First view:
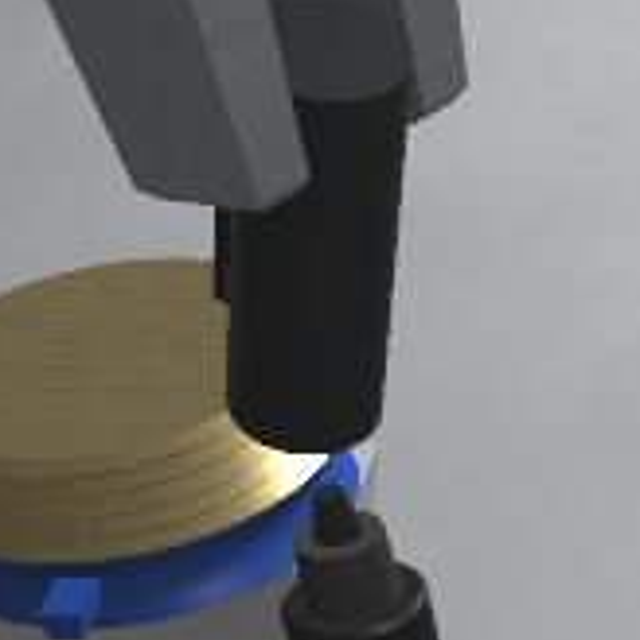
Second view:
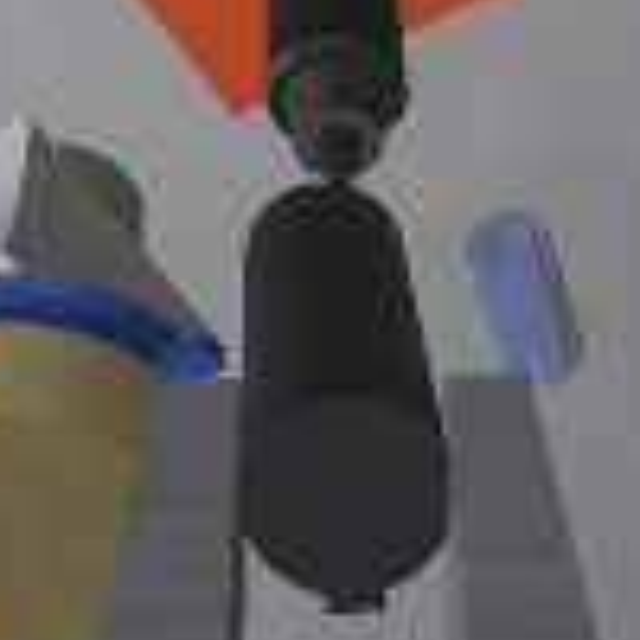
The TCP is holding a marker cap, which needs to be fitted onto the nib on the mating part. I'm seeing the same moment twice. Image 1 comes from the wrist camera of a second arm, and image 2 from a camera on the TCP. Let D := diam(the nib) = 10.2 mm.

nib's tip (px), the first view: [328, 491]
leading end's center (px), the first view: [304, 404]
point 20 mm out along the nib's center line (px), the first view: [285, 310]
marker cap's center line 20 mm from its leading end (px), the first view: [313, 245]
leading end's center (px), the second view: [324, 256]
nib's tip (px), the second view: [339, 176]
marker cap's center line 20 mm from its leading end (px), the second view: [333, 352]
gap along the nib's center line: 8 mm
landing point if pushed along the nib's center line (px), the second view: [322, 196]
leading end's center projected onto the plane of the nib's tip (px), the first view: [321, 477]
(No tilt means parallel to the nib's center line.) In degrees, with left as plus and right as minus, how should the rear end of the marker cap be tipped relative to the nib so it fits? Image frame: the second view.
+2°
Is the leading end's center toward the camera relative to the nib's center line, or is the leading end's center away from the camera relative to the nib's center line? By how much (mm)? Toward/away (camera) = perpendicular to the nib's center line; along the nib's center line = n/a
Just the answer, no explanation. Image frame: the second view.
2 mm away
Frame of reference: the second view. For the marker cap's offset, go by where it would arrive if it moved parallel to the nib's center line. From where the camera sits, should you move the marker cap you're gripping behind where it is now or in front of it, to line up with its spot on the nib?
In front
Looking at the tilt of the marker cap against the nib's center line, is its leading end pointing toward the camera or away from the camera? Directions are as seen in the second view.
away
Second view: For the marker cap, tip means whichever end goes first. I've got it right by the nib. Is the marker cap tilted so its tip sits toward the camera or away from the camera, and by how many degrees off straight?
Tip away from the camera, 20°
